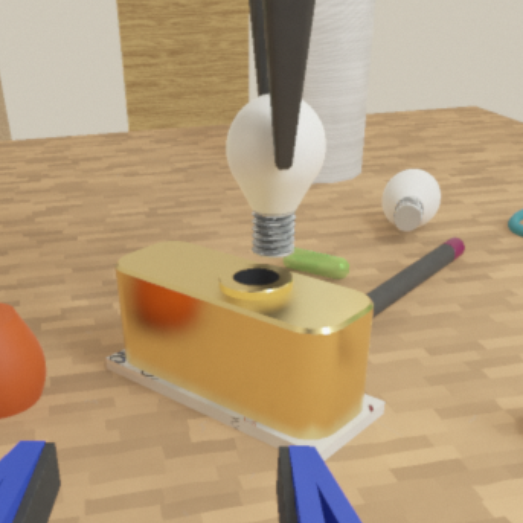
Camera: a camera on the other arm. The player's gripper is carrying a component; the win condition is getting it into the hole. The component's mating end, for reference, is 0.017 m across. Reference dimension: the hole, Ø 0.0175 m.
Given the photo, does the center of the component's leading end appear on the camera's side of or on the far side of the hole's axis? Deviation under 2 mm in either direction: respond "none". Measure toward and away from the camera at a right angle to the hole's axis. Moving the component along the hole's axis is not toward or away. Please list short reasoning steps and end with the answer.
Leading end at (272, 251), hole at (256, 276)
Gap along the axis ≈ 1.6 mm
Pushed straight in, it lands at (272, 255)
Its miss has a component of 21.2 px away from the camera
Scale that way ≈ 0.97 px/mm
Offset = 21.2 / 0.97 = 21.9 mm
So: far side
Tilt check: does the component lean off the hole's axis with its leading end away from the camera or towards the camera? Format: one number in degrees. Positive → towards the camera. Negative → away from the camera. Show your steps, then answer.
If it were straight, the component would be seen about 70° from end-on
It's seen about 71° from end-on
Its upper end leans 71 - 70 = 1° away from the camera, so its leading end points towards the camera
So: 1
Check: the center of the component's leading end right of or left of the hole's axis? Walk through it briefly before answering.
Leading end at (272, 251), hole at (256, 276)
Gap along the axis ≈ 1.6 mm
Pushed straight in, it lands at (272, 255)
Its miss has a component of 16.6 px right
Scale that way ≈ 2.63 px/mm
Offset = 16.6 / 2.63 = 6.3 mm
So: right
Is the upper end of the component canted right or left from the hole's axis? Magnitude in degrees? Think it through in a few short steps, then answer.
Leading end at (272, 251)
30 mm back along its center line: (275, 171)
If it were straight, that would be at (274, 172)
The difference has a component of 1.0 px right
At about 2.73 px/mm, that's 1.0 / 2.73 = 0.4 mm
Its upper end leans asin(0.4 / 30) = 1° that way, so its leading end points left
So: right, 1°
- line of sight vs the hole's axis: 68°
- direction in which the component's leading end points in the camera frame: [0.02, 0.83, 0.56]
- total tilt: 1°
